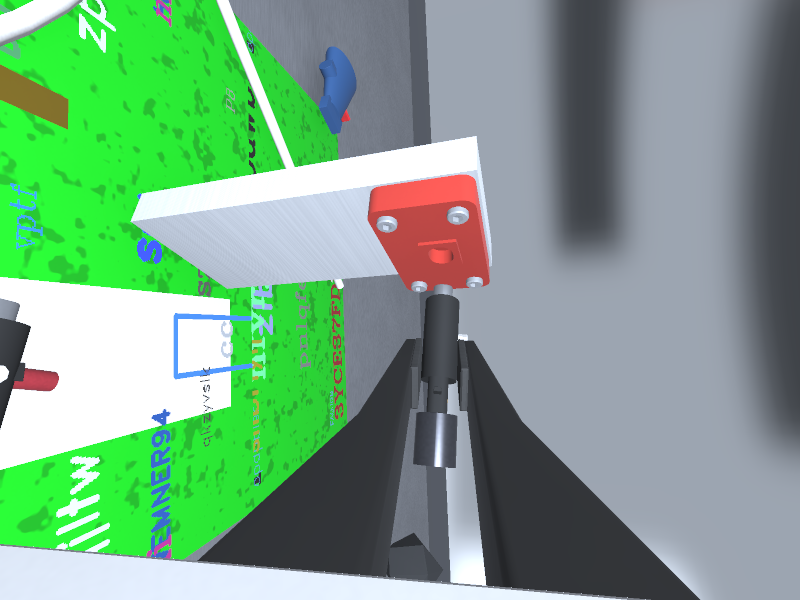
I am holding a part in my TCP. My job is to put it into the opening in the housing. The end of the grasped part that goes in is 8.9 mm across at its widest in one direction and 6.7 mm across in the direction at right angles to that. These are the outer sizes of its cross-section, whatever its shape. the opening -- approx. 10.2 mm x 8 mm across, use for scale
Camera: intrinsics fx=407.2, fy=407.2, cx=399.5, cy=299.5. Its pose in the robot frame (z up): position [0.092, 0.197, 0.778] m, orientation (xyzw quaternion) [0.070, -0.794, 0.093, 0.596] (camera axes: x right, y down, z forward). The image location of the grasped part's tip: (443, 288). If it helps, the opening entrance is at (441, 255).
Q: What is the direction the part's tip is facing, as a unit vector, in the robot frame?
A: [-0.14, -0.99, 0.05]
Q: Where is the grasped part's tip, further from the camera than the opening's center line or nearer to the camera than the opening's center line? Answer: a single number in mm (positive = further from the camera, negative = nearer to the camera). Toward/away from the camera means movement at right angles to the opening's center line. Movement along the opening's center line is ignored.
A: 11.6
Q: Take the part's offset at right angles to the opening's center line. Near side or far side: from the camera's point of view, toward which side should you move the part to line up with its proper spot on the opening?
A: Near side
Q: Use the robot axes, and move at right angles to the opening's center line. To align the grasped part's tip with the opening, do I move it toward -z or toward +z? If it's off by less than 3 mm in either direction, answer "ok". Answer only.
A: ok
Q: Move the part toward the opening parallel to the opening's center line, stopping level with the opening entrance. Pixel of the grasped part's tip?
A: (443, 272)
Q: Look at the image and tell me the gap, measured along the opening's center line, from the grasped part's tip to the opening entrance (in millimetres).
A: 6.4
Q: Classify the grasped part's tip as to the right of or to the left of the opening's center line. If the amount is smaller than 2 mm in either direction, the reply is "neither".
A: neither
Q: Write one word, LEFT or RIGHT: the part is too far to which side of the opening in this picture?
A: RIGHT
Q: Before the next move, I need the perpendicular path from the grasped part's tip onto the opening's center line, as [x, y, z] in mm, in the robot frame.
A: [11.3, -2.4, 1.3]
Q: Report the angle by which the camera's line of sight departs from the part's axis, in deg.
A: 68
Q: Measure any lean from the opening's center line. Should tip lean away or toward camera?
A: away
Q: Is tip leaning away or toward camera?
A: toward
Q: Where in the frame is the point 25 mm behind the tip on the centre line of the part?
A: (439, 359)
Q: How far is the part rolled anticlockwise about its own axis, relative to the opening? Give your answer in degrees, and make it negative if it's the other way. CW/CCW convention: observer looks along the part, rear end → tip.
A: -11
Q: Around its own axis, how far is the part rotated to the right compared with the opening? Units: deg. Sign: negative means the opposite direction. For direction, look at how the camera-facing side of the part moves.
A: 11
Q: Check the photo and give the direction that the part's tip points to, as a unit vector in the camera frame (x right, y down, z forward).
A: [0.08, -0.94, 0.34]
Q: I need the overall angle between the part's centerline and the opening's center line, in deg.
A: 5
